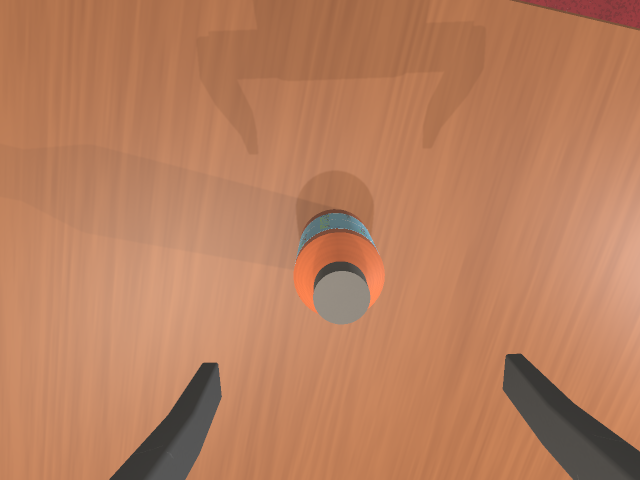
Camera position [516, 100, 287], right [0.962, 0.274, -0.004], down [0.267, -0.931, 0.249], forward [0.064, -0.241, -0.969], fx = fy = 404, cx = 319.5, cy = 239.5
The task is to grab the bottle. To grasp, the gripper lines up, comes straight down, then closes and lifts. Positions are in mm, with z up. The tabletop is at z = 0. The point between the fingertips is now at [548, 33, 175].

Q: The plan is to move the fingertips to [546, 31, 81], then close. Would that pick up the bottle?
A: Yes.
